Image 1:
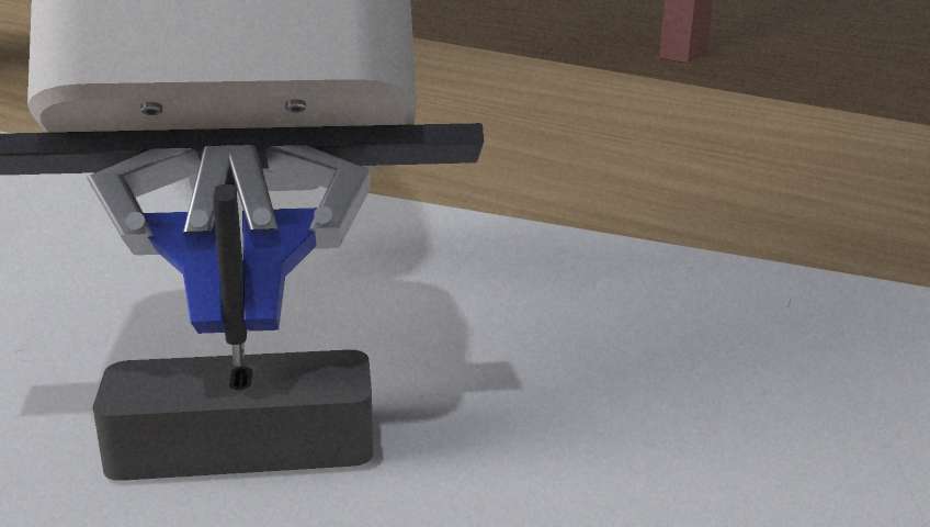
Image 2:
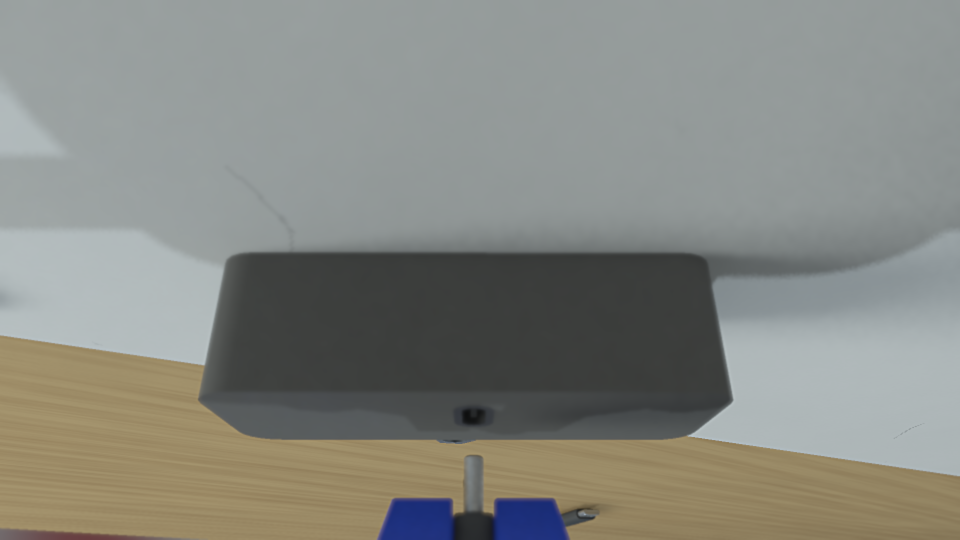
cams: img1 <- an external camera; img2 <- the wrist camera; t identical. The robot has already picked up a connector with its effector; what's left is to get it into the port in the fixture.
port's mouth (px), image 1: (241, 378)
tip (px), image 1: (239, 358)
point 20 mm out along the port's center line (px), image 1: (234, 309)
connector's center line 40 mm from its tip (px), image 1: (226, 213)
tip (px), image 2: (473, 460)
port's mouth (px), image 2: (473, 416)
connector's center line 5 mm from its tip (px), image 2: (473, 500)
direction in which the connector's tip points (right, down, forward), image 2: [0.00, -0.89, 0.46]
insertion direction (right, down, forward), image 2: [0.00, -0.89, 0.46]
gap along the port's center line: 6 mm
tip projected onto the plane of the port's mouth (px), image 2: (473, 416)
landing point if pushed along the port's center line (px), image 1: (240, 378)
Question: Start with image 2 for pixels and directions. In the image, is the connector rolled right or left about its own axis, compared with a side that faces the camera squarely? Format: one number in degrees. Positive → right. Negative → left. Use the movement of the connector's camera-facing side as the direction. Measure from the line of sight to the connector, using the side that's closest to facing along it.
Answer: 0
